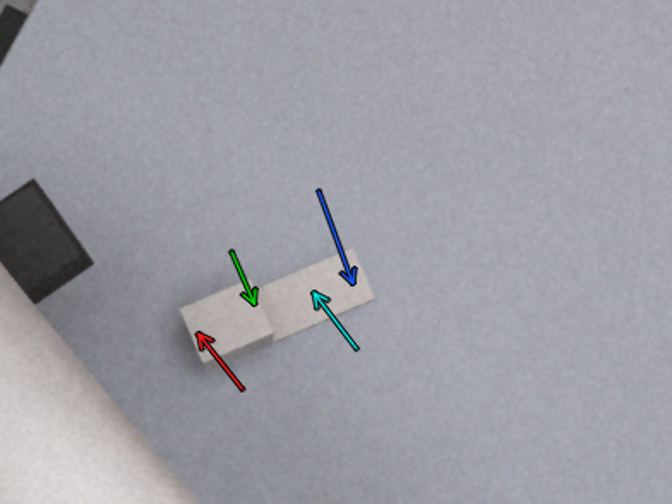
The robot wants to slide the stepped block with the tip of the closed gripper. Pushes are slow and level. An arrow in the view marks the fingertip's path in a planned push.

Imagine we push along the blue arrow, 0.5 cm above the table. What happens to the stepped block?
It slides, and turns clockwise by about 20° (seen from above).
